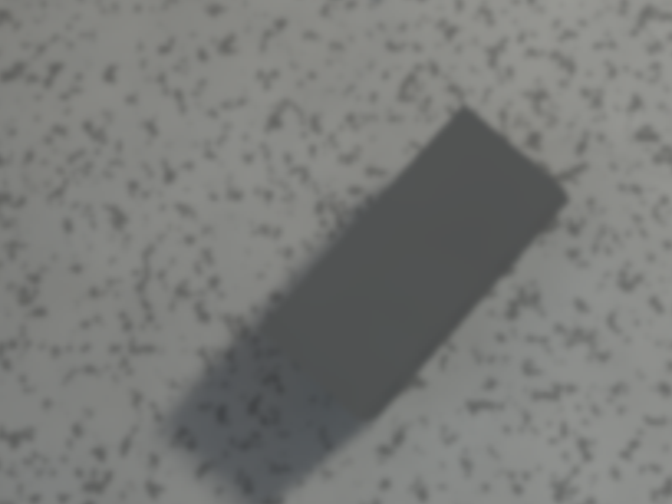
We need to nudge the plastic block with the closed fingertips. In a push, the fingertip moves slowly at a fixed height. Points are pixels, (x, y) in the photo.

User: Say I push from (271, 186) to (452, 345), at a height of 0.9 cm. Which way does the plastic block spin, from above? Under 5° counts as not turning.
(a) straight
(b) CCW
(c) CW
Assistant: b
